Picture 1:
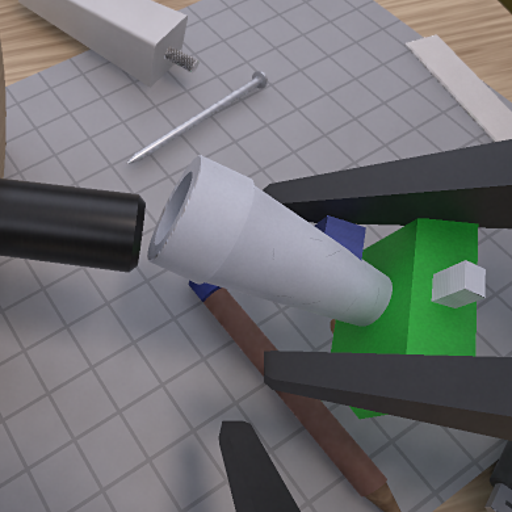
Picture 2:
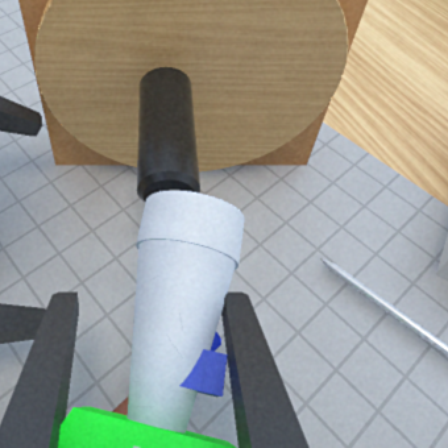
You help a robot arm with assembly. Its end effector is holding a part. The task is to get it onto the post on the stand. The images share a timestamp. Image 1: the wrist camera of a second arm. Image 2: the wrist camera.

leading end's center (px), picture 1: [172, 208]
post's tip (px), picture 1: [141, 234]
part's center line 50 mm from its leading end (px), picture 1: [338, 285]
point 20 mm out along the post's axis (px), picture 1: [216, 243]
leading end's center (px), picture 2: [194, 210]
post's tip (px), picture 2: [168, 195]
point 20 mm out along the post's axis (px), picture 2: [170, 249]
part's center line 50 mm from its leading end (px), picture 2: [163, 384]
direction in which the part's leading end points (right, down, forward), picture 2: [0.21, -0.86, 0.46]
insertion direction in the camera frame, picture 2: [0.00, -0.73, 0.68]
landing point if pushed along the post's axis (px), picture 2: [193, 191]
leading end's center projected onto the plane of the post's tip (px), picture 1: [145, 205]
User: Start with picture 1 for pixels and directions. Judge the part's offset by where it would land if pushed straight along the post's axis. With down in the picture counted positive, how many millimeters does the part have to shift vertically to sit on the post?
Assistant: 8 mm
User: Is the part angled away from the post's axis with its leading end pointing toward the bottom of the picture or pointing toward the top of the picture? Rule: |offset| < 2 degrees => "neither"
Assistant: up
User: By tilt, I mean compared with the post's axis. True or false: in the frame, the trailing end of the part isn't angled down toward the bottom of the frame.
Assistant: False
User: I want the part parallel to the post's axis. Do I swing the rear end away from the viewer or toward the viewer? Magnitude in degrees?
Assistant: toward, 5.8 degrees
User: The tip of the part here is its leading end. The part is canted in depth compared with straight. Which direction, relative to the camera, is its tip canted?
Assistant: Toward the camera
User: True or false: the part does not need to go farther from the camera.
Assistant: True
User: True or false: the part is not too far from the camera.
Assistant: False
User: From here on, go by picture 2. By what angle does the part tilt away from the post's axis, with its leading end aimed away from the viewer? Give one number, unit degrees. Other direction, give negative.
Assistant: -13.4
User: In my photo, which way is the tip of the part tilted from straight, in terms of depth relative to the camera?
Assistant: Toward the camera
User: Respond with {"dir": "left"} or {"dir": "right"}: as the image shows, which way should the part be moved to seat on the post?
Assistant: {"dir": "left"}
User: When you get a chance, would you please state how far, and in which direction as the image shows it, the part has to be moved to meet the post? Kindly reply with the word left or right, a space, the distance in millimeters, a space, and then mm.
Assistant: left 8 mm
